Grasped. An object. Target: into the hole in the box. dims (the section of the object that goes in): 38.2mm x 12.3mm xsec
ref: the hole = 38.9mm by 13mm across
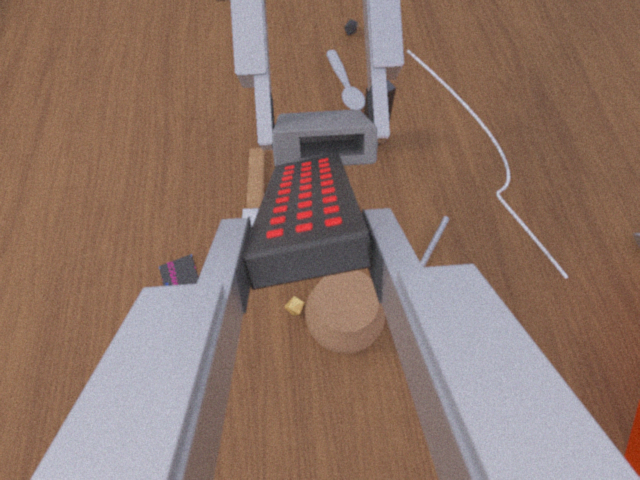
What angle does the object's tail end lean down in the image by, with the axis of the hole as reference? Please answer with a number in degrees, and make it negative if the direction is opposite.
-3
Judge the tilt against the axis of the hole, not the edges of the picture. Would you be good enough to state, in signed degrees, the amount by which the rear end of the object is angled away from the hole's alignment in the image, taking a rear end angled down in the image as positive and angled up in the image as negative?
-3°
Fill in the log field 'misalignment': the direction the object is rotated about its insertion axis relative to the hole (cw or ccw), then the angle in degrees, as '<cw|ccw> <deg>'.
ccw 9
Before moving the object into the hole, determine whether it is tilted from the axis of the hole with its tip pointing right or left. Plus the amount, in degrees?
Right, 1°
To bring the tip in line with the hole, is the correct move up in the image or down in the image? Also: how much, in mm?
Up, 12.0 mm
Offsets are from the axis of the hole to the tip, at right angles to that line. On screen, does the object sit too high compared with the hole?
No
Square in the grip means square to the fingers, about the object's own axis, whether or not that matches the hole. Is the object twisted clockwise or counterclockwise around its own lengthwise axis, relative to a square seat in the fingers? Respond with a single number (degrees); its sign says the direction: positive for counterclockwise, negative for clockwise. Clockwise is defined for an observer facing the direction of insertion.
9
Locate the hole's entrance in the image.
(332, 146)
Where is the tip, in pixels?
(309, 168)
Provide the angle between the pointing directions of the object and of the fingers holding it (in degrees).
6°
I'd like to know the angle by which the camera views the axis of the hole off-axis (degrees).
13°
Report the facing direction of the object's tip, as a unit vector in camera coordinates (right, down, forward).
[-0.02, -0.39, 0.92]
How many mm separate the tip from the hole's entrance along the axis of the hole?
Can't tell exactly when looking along the axis: roughly 0 to 20 mm. A side view would settle it.
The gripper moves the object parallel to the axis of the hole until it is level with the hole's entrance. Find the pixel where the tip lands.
(308, 166)
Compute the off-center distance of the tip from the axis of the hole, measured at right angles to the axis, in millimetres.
18.6 mm
